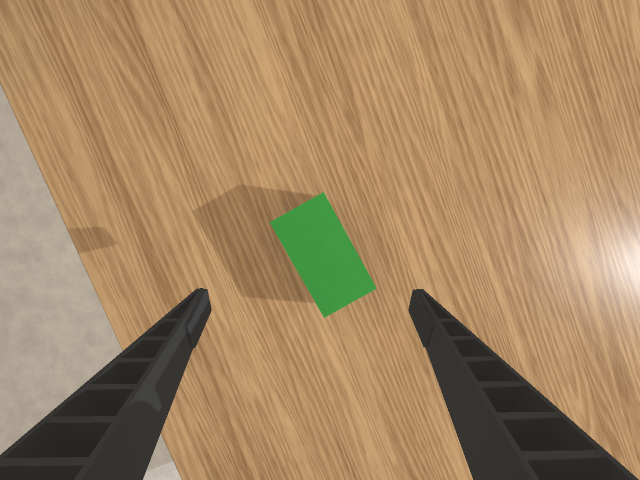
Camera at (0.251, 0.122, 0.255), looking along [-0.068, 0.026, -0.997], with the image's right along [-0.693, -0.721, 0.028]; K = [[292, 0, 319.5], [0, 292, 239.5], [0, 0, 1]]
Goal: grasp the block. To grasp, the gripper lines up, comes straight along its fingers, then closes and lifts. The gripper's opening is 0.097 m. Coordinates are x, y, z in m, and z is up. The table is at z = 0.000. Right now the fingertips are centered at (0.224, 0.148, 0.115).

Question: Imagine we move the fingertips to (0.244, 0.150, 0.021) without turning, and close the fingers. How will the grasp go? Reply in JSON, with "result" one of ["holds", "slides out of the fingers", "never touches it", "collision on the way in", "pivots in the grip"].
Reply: {"result": "collision on the way in"}

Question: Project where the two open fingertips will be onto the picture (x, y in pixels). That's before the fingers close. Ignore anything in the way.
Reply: (230, 250) and (351, 251)

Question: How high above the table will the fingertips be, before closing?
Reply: 0.021 m

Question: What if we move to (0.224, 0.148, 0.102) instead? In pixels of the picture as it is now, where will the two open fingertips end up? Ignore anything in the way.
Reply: (218, 292) and (401, 292)

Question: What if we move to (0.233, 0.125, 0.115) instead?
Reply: (231, 252) and (433, 253)

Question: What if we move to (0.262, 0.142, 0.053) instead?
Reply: (208, 228) and (350, 229)

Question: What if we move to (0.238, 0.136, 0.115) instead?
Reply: (207, 260) and (409, 261)

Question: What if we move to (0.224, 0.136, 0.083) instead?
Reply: (243, 270) and (407, 271)

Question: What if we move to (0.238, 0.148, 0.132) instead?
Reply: (172, 286) and (401, 287)

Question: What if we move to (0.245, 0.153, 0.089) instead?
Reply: (192, 265) and (363, 266)

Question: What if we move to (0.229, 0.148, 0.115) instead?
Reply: (201, 291) and (402, 291)
